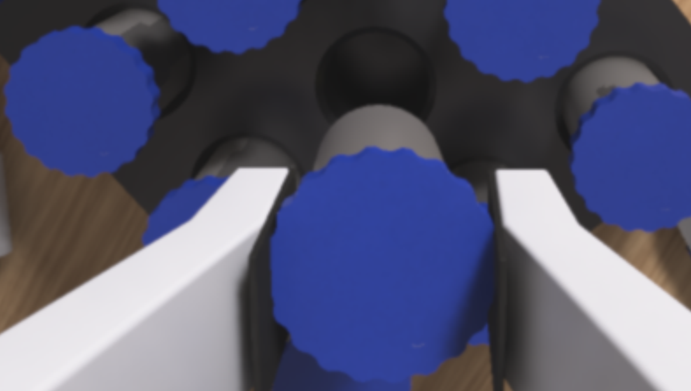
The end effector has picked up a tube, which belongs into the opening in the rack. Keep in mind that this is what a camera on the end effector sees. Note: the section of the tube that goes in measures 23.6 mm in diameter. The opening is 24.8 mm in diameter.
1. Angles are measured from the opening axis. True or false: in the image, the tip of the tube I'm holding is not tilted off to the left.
False
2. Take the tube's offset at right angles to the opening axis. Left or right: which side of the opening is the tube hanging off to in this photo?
right
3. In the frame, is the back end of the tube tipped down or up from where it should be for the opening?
up
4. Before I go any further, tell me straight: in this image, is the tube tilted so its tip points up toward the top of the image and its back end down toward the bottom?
No
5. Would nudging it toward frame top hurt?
No
